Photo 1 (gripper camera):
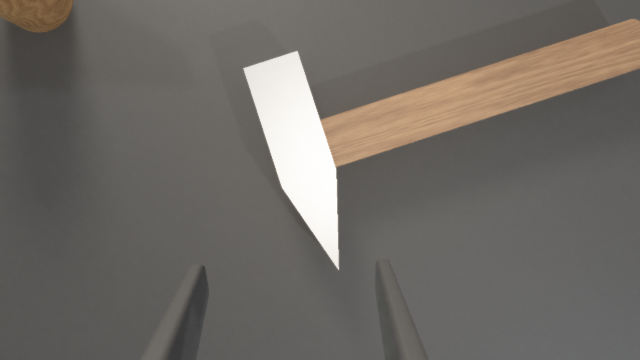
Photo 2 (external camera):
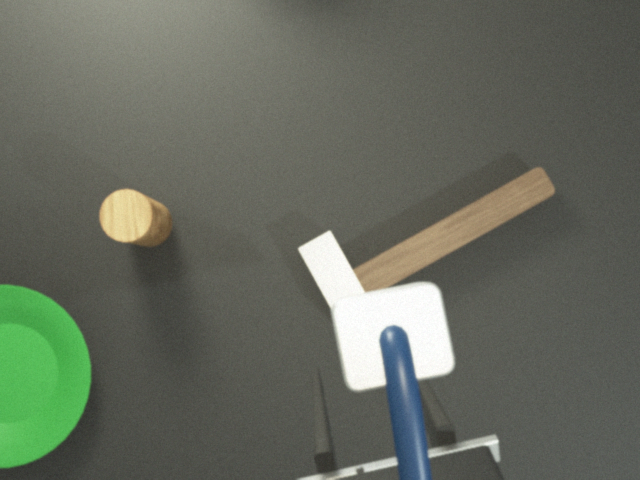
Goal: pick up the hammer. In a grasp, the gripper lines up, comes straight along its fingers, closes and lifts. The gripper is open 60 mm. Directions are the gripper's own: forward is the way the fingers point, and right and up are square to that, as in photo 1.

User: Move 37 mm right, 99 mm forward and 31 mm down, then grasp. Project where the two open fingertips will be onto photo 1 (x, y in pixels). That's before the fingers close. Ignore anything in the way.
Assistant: [312, 201] and [418, 198]

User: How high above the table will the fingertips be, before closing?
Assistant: 14 mm

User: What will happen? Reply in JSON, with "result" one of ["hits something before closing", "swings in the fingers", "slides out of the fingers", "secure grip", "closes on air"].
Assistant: {"result": "hits something before closing"}

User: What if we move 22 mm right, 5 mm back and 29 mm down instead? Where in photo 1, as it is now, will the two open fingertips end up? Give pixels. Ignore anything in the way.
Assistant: [273, 345] and [432, 341]

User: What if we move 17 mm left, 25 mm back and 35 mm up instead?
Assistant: [111, 244] and [328, 238]

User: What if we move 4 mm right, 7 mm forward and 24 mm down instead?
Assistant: [227, 314] and [380, 310]

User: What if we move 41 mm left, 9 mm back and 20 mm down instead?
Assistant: [96, 341] and [262, 336]

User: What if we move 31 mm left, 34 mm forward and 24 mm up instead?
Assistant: [134, 176] and [287, 172]

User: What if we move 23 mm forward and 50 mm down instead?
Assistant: [231, 330] and [365, 326]

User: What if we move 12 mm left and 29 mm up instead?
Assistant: [158, 210] and [341, 205]

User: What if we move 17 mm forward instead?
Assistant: [214, 249] and [370, 245]
